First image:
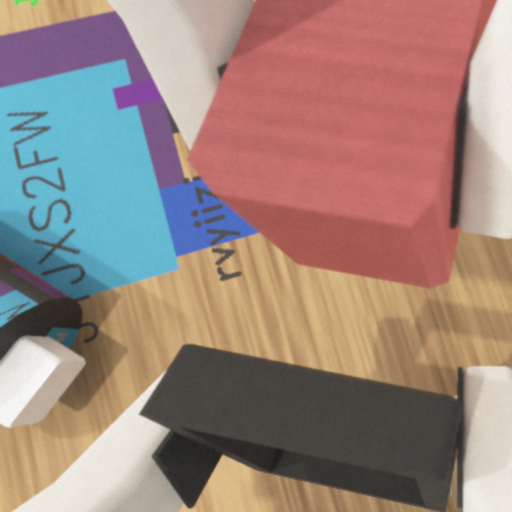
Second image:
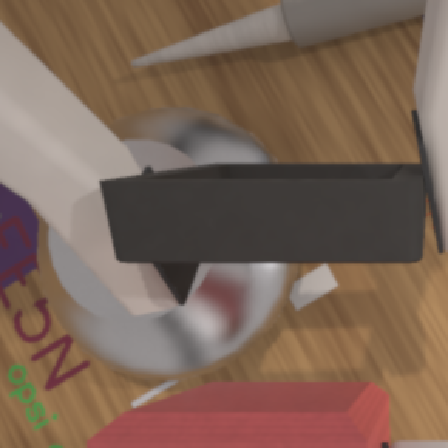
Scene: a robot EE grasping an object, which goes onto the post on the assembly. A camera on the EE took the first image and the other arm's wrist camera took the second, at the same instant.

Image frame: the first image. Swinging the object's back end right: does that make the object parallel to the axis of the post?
yes
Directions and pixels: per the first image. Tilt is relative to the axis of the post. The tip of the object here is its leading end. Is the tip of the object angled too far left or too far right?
Too far right
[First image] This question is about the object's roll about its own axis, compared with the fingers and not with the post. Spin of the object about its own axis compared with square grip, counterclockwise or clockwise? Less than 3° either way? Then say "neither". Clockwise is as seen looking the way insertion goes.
neither
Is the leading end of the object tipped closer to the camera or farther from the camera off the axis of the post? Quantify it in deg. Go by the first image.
farther, 17°
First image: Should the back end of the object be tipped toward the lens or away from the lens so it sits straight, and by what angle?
Away from the lens, 17°
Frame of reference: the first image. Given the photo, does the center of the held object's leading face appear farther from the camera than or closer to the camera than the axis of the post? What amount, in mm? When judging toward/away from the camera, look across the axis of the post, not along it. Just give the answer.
farther, 16 mm
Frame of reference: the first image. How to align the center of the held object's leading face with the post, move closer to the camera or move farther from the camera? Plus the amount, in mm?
closer, 16 mm
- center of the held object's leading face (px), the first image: (346, 413)
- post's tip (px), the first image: (341, 249)
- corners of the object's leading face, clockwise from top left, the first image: (177, 340), (462, 397), (455, 460), (278, 422)
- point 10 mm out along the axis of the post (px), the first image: (316, 334)
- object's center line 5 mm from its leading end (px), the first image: (333, 449)
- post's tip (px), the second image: (268, 394)
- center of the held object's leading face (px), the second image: (301, 235)
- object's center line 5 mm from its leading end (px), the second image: (298, 196)
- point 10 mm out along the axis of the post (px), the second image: (266, 296)
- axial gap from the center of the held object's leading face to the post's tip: 18 mm
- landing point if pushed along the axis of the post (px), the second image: (303, 373)
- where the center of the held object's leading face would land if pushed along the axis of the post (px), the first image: (378, 292)
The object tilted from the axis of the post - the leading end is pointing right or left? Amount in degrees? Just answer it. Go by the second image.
right, 4°
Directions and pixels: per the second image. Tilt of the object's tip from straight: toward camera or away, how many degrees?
Away, 17°
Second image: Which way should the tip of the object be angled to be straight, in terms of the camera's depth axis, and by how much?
Toward the camera, 17°
